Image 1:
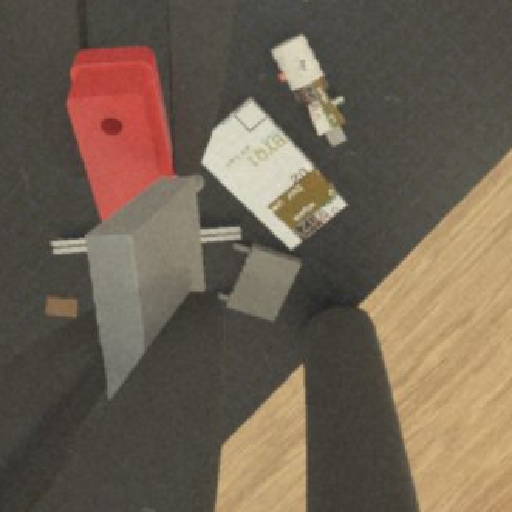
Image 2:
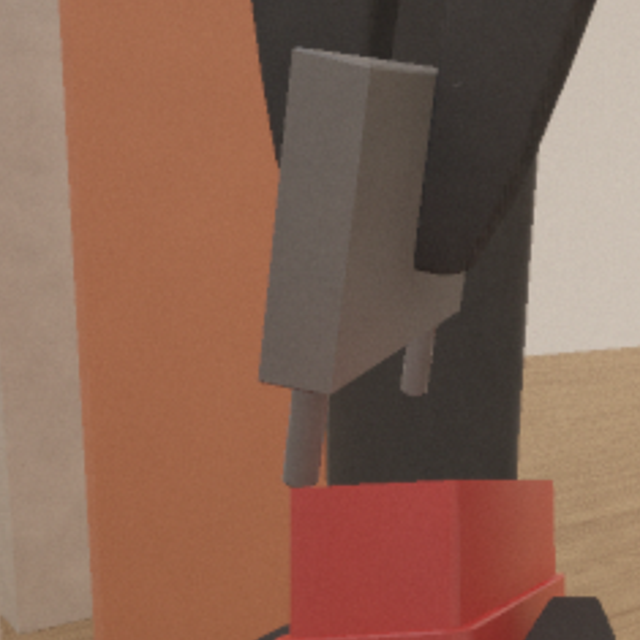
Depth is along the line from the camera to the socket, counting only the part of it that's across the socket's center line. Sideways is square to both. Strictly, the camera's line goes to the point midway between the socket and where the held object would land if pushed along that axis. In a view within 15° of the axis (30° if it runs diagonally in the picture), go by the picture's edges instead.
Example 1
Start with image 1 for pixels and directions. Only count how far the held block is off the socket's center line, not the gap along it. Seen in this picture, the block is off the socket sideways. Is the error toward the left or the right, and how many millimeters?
Toward the right, 20.3 mm
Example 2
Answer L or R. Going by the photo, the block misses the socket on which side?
R
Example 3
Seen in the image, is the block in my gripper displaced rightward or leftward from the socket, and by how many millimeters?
Rightward, 20.3 mm
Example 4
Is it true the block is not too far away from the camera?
No
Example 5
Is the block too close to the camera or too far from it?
Too far
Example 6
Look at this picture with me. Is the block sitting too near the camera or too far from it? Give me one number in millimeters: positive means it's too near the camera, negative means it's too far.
-14.1 mm
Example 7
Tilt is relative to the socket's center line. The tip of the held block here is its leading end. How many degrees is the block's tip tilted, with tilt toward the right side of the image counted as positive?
18°
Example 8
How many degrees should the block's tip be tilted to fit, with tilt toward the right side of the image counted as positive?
-18°
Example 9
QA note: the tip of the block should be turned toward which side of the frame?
Left
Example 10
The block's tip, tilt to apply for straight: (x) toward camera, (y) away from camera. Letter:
x
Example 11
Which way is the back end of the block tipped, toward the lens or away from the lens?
Toward the lens
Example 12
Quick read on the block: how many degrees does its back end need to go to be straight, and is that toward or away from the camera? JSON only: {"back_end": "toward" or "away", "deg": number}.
{"back_end": "away", "deg": 18}
